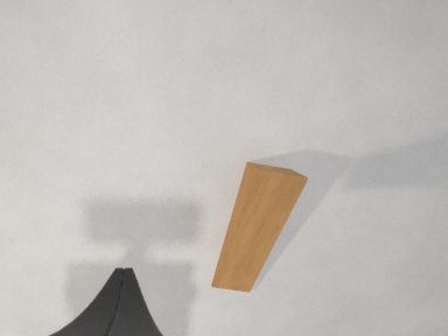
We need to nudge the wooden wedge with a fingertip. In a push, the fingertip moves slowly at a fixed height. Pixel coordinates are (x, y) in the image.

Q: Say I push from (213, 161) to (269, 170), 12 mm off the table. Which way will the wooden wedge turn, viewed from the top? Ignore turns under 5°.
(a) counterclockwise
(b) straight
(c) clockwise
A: c
